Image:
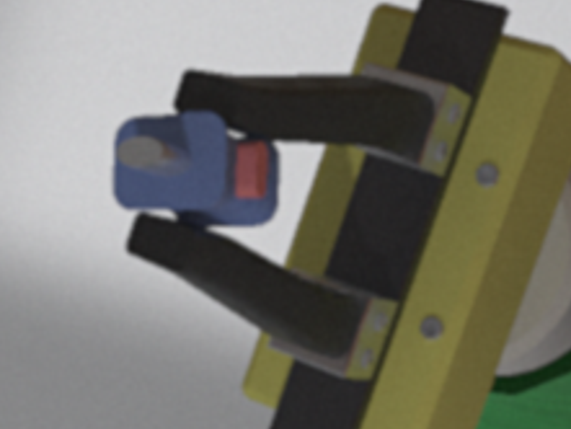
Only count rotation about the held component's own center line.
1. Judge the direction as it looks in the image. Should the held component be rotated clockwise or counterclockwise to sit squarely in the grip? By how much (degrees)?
Clockwise, 19 degrees
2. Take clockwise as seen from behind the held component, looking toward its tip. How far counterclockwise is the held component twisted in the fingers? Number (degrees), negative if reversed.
-19
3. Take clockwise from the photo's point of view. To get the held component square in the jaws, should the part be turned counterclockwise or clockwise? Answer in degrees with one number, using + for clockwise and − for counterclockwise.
19
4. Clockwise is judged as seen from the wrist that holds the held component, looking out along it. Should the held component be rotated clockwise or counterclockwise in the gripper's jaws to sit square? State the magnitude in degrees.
Counterclockwise, 19 degrees
